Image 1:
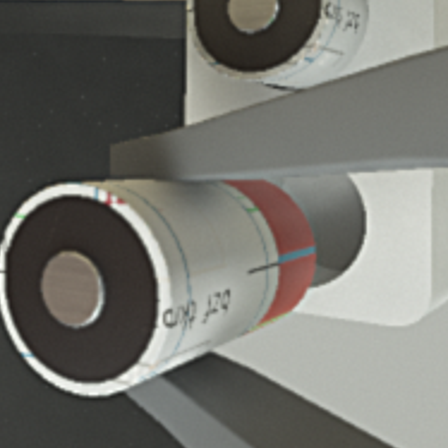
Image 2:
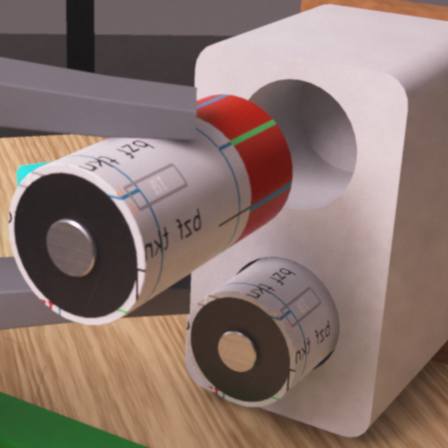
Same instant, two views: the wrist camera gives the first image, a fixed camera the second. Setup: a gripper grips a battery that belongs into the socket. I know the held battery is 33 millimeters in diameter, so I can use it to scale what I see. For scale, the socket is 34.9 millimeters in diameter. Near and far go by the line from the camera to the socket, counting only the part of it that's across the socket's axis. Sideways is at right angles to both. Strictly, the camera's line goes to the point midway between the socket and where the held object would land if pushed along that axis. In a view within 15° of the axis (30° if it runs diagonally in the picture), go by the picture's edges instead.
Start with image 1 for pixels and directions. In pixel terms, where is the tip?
[238, 249]
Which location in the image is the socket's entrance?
[292, 218]
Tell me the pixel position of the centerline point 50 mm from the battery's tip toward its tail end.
[113, 279]
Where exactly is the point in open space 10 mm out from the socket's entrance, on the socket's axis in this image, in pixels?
[276, 221]
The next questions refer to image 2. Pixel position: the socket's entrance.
[294, 145]
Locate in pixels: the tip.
[230, 163]
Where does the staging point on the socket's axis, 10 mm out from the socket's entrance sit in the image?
[277, 155]
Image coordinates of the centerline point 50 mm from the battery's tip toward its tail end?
[106, 229]
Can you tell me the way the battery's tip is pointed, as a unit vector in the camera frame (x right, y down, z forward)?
[0.53, -0.35, 0.77]
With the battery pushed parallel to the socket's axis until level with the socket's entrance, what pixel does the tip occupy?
[294, 129]
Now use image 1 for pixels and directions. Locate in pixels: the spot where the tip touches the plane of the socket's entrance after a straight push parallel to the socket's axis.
[294, 236]
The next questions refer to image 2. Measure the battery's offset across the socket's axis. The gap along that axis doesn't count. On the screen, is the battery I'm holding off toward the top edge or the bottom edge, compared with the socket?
top
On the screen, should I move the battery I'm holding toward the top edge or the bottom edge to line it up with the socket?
bottom
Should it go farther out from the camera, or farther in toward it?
Farther out from the camera, 2.1 mm.
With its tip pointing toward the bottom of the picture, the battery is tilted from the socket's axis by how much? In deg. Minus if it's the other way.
0
